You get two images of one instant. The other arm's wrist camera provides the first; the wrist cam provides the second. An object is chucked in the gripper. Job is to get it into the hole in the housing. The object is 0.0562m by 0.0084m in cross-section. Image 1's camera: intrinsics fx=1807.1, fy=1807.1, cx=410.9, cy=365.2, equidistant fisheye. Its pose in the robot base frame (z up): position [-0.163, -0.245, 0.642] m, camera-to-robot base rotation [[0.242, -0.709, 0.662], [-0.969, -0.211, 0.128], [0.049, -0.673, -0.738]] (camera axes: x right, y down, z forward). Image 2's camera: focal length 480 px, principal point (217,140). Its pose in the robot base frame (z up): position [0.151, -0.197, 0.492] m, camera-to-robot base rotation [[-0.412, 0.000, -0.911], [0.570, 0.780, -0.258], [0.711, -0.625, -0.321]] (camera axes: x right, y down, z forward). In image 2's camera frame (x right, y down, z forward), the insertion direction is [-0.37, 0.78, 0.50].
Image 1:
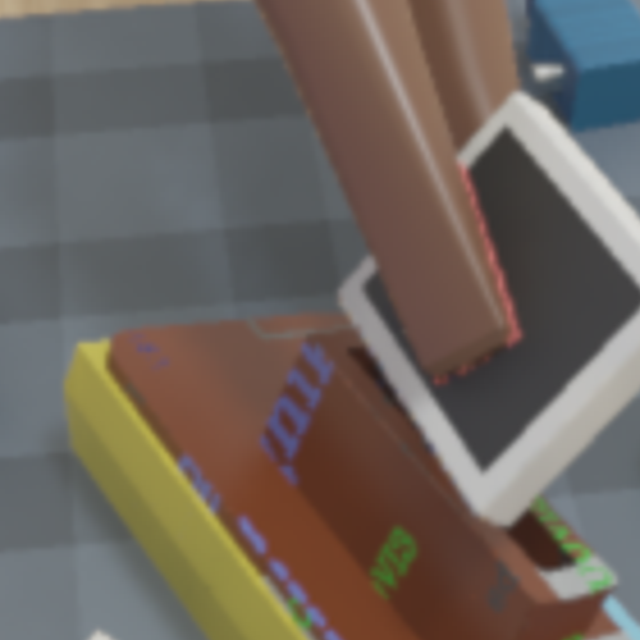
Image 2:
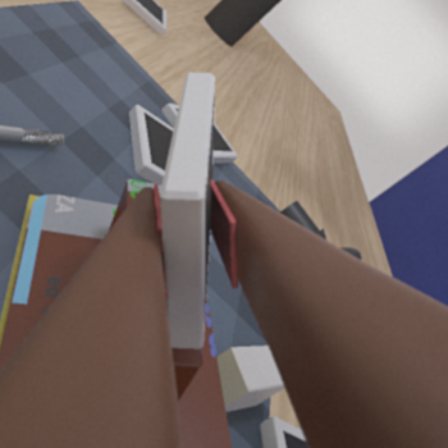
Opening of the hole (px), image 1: (458,453)
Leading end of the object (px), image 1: (414,406)
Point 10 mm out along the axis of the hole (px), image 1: (482,407)
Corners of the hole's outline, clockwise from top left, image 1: (343,348), (383,344), (581,565), (542,575)
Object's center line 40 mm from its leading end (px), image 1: (579,227)
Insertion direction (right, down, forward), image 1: [-0.38, 0.77, 0.51]
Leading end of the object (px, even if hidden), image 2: (194,263)
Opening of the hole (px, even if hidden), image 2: (159,256)
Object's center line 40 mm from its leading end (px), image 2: (193,147)
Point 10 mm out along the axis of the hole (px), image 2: (170,233)
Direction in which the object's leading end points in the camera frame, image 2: [-0.02, 0.85, 0.53]
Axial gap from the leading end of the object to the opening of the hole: 6.0 mm
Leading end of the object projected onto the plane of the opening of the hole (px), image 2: (187,276)
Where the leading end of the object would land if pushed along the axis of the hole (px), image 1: (400,434)
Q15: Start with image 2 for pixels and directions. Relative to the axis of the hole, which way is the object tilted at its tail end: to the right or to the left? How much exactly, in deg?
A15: Left, 20°
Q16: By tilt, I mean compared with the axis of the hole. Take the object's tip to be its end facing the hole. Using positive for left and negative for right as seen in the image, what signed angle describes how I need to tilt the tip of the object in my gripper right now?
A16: 20°
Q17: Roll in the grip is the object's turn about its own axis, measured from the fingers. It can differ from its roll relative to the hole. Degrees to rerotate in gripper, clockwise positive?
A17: -12°
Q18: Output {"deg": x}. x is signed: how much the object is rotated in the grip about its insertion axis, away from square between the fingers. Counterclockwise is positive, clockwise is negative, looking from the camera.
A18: {"deg": -12}
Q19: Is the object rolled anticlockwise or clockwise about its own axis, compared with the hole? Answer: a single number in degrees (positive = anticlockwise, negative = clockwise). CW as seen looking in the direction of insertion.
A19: -12
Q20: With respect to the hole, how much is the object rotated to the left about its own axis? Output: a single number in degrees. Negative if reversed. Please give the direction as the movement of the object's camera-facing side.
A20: +12
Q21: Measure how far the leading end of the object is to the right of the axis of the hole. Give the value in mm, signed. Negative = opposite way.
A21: +10.1
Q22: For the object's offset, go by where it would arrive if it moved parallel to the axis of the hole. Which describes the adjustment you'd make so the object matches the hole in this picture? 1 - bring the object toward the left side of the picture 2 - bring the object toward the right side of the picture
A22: 1
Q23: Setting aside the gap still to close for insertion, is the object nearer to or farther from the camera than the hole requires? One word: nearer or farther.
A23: nearer
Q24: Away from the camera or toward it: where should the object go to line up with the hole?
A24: Away from it
